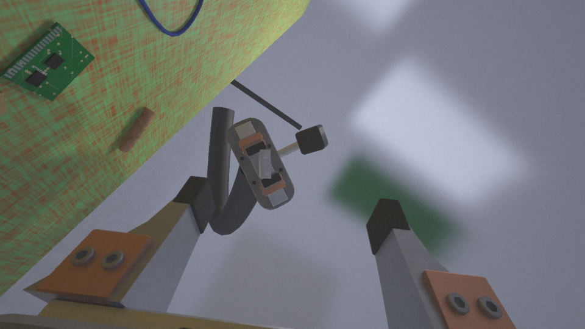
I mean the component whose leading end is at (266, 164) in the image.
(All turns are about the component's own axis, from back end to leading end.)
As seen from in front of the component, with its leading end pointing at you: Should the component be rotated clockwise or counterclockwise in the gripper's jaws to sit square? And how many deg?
24.4° counterclockwise
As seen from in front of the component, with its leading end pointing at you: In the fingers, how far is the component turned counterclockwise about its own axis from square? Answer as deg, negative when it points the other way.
-24.4
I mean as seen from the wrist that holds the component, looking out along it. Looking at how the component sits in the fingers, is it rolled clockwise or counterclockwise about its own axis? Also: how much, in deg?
24.4° counterclockwise
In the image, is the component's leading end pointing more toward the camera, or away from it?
toward
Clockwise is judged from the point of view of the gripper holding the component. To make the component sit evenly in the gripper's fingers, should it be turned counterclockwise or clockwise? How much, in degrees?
24.4° clockwise
